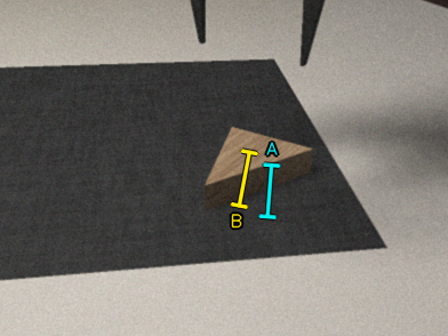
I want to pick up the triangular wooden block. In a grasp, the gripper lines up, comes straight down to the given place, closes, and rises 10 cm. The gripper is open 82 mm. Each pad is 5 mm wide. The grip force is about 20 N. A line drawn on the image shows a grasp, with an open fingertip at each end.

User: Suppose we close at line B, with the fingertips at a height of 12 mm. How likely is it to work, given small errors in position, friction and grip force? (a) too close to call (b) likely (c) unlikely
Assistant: c
